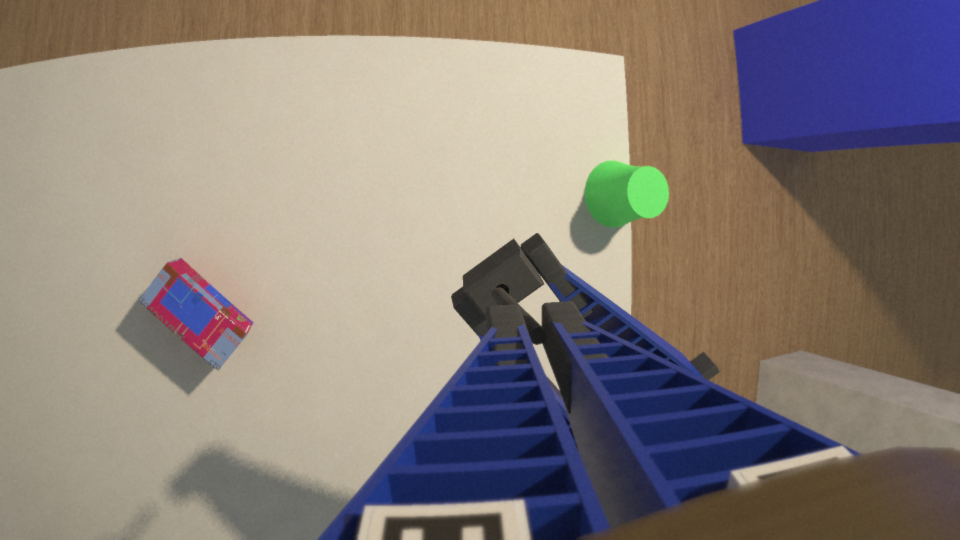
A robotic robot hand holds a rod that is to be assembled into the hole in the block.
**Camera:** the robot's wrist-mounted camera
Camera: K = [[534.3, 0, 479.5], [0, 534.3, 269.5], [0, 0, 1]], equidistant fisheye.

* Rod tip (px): (498,294)
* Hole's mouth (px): (502,291)
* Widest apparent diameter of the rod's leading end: 15 px
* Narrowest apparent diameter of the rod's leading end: 14 px
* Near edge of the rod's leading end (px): (496,287)
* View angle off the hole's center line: 18°
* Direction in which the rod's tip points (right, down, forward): [-0.22, -0.22, 0.95]
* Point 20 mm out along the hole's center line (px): (507,308)
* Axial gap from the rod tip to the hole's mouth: 16.8 mm
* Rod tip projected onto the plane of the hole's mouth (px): (495,280)
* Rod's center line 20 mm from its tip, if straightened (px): (503,314)
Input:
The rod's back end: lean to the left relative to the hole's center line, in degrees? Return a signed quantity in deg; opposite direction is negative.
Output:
-11
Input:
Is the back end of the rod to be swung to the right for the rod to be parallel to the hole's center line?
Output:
No
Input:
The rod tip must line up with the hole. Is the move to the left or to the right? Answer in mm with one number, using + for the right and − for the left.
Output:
1.6
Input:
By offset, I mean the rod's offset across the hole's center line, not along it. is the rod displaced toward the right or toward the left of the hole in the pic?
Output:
toward the left
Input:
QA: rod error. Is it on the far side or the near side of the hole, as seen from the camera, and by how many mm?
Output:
Near side, 4.4 mm
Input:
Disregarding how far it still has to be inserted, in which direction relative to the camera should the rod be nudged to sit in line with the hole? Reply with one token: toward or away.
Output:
away
